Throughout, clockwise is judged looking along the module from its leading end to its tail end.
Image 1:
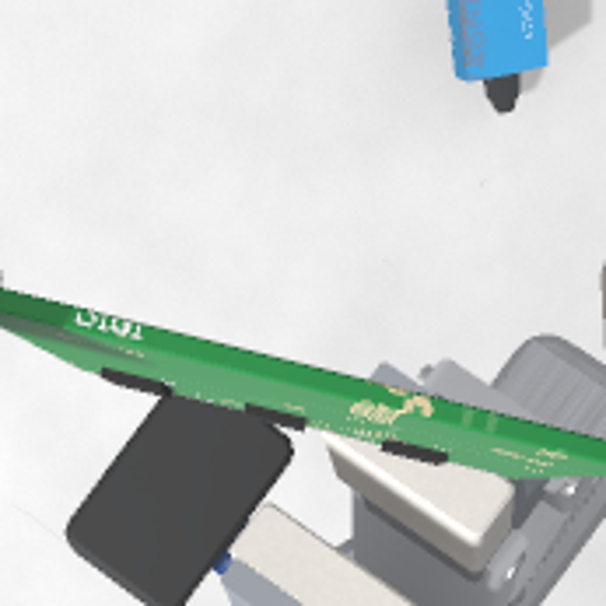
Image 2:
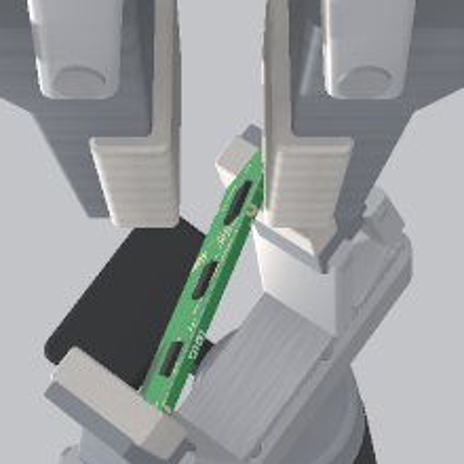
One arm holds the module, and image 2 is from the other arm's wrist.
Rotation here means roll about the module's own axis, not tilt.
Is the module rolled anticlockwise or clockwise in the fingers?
anticlockwise
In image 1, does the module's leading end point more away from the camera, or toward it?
away
